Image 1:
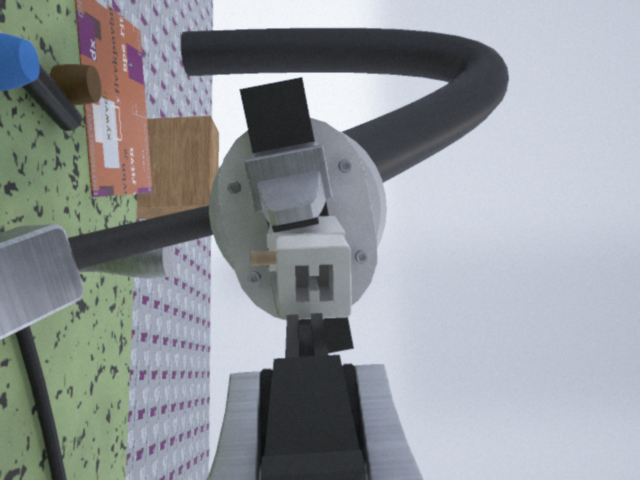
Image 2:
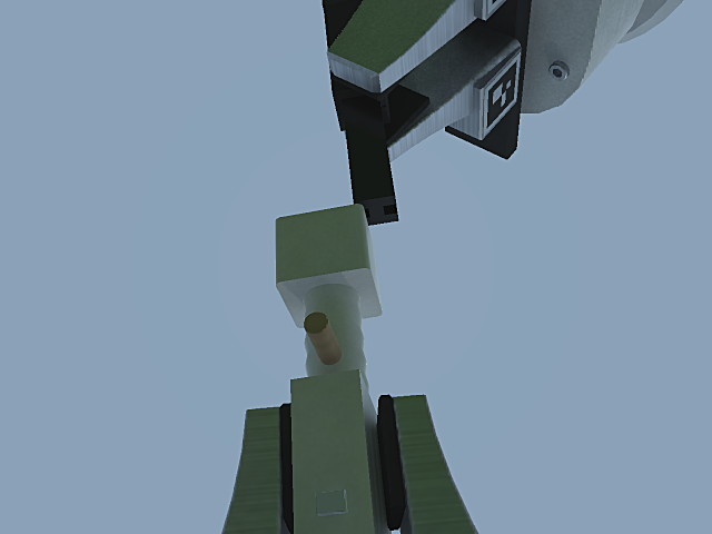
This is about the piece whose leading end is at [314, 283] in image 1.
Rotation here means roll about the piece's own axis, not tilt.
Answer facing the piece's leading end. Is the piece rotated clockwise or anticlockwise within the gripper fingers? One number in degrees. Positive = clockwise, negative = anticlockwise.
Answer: +10

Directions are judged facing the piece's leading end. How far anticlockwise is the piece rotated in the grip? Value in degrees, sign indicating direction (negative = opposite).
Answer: -10

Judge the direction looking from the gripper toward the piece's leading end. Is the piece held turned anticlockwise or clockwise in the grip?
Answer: anticlockwise

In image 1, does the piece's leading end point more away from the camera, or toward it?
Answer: toward
